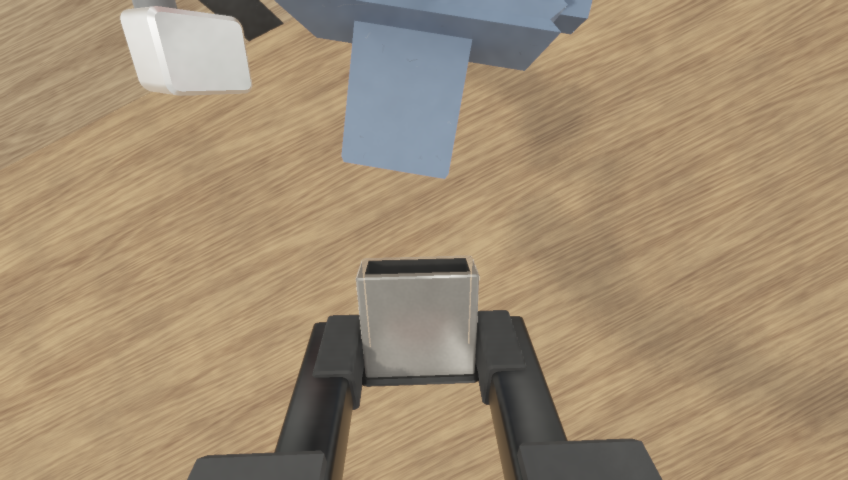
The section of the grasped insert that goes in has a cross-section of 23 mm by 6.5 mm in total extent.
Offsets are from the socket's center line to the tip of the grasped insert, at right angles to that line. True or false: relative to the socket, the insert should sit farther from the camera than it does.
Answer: False
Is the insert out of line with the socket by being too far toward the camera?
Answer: No
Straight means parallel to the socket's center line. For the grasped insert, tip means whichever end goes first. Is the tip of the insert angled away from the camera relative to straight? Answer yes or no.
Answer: no
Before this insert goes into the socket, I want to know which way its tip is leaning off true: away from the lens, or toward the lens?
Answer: Toward the lens
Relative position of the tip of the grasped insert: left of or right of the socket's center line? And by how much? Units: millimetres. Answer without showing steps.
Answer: left, 4.0 mm
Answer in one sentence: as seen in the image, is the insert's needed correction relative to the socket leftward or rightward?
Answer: Its needed correction is rightward.
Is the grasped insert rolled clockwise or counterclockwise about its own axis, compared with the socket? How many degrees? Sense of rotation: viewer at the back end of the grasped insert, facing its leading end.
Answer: clockwise, 6 degrees
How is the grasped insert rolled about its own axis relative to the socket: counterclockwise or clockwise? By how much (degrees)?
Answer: clockwise, 6 degrees
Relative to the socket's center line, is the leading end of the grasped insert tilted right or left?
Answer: left
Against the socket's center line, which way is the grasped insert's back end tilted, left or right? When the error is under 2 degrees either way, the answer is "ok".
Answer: right
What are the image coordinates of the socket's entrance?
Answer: (417, 265)
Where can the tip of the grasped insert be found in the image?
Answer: (396, 169)
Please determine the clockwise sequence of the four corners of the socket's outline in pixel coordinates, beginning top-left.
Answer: (368, 260), (465, 257), (470, 271), (364, 274)
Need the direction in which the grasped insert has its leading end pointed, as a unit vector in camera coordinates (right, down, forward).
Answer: [-0.16, 0.95, 0.25]
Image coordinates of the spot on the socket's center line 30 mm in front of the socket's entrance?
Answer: (413, 133)
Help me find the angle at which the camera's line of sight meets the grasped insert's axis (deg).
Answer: 86 degrees
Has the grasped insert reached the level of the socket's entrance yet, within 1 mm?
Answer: no
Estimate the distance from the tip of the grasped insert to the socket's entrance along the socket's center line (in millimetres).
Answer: 22.1 mm
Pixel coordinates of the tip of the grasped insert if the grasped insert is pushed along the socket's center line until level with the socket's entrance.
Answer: (400, 260)
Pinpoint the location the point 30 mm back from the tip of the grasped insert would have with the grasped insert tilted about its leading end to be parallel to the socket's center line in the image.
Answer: (388, 10)
